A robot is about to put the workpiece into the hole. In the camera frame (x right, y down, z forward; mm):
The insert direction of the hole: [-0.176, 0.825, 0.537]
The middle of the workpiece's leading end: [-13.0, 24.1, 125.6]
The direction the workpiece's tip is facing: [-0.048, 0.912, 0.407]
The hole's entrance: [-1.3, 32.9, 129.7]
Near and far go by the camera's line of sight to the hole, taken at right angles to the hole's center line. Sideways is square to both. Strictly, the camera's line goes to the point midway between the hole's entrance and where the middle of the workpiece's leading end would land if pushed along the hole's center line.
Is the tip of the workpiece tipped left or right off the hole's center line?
right
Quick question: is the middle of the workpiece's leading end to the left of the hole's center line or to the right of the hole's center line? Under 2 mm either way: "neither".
left
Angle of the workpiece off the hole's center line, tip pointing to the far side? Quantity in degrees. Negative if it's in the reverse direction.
-8
